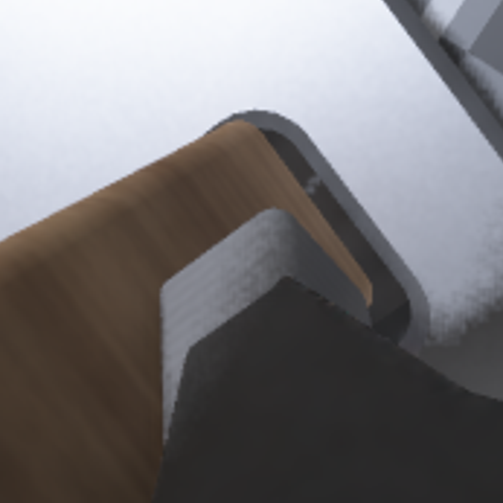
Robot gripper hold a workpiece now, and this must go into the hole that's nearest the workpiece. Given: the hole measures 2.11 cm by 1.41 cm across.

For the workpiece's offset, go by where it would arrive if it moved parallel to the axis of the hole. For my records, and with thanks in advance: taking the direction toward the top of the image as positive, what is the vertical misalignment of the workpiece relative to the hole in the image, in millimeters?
+2.3 mm
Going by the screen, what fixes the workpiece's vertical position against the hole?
Bring it lower
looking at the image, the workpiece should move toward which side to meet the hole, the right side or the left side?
the right side
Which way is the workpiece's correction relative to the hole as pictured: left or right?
Right
